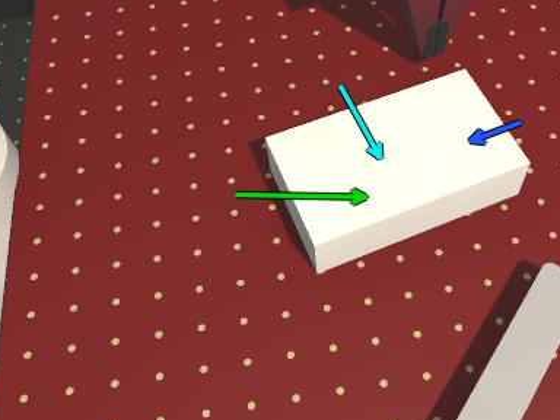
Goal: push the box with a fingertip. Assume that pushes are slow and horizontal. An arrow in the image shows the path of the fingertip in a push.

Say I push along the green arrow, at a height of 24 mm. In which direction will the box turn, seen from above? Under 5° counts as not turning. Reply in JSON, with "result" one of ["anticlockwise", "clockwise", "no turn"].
{"result": "anticlockwise"}
